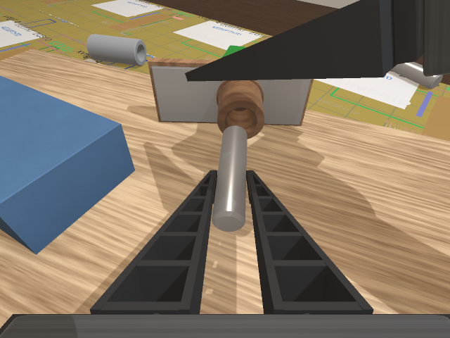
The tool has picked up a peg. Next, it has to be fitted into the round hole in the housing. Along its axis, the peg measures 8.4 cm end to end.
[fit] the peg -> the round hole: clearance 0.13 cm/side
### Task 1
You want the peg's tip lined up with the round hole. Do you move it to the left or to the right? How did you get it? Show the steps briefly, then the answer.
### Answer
Tip at [235, 134], round hole at [240, 121]
Gap along the axis ≈ 1.6 mm
Pushed straight in, it lands at [235, 133]
Its miss has a component of 6.2 px to the left
Scale that way ≈ 1.29 px/mm
Offset = 6.2 / 1.29 = 4.8 mm
Answer: right
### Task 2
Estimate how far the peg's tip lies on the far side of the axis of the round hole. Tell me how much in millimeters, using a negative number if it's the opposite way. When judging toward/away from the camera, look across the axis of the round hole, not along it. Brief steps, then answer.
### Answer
Tip at [235, 134], round hole at [240, 121]
Gap along the axis ≈ 1.6 mm
Pushed straight in, it lands at [235, 133]
Its miss has a component of 11.4 px further from the camera
Scale that way ≈ 1.07 px/mm
Offset = 11.4 / 1.07 = 10.7 mm
Answer: 10.7
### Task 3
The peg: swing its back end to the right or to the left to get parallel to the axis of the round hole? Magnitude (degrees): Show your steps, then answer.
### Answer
Tip at [235, 134]
50 mm back along its center line: [231, 180]
If it were straight, that would be at [235, 180]
The difference has a component of 4.3 px to the left
At about 1.54 px/mm, that's 4.3 / 1.54 = 2.8 mm
Its back end leans asin(2.8 / 50) = 3° that way, so its tip points to the right
Answer: right, 3°
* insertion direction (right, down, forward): [0.00, -0.69, 0.72]
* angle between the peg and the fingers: 23°
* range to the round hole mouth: 20.6 cm
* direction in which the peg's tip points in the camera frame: [0.06, -0.69, 0.72]
